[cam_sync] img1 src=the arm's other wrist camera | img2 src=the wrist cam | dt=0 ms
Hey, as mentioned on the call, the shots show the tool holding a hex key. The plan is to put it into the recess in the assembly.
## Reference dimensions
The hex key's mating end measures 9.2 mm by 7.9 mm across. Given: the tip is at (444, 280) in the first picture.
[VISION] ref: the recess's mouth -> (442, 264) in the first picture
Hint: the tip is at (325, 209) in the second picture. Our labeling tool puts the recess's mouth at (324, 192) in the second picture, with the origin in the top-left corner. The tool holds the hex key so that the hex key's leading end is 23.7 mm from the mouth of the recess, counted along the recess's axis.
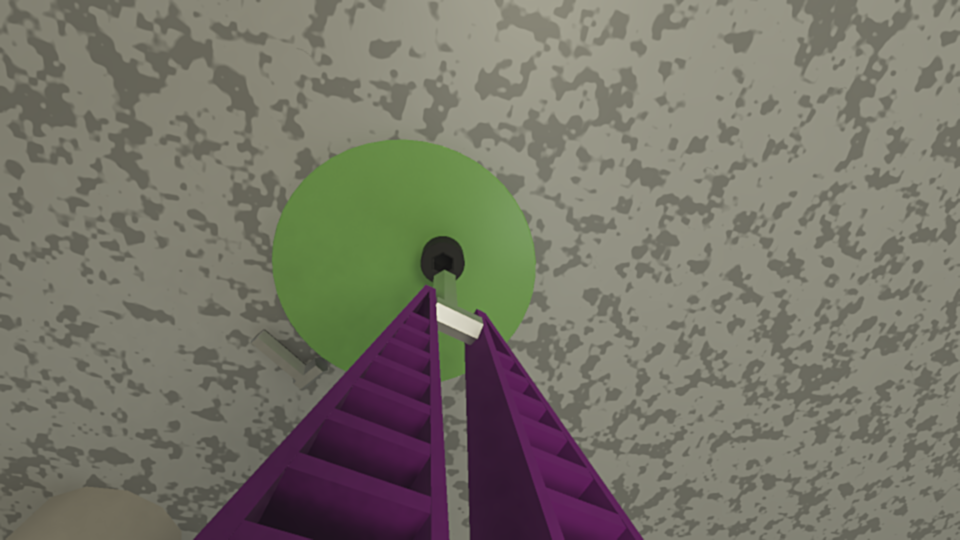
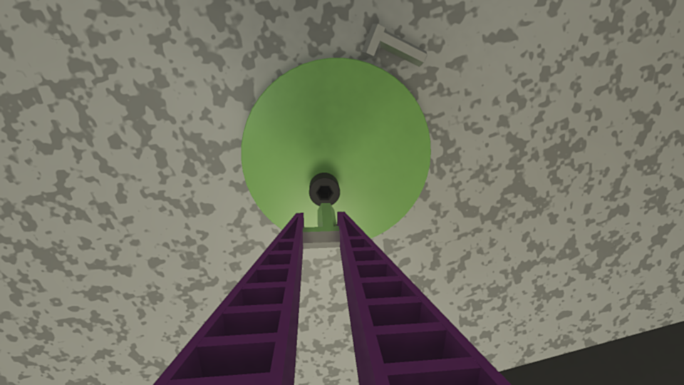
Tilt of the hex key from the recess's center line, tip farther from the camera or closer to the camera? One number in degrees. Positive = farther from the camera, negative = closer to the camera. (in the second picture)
0
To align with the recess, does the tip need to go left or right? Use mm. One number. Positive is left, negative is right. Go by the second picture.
-0.3
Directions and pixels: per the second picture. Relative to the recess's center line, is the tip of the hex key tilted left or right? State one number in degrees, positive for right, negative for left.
0
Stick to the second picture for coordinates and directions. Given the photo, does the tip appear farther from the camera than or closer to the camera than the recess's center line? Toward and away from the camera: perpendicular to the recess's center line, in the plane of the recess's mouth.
Farther
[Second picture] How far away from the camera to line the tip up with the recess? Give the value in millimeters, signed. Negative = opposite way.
-1.4
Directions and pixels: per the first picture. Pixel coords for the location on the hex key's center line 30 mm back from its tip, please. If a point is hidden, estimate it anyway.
(445, 315)
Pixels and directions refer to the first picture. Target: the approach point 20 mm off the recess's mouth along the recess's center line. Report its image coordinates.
(442, 280)
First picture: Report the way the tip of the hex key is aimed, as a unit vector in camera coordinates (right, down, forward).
[-0.09, -0.33, 0.94]
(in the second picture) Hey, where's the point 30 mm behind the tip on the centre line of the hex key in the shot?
(328, 236)
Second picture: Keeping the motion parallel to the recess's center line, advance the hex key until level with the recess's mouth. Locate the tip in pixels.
(324, 194)
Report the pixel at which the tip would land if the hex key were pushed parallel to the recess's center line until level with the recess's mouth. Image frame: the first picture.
(444, 261)
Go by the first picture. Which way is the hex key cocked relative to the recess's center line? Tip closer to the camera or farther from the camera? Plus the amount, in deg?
0 degrees
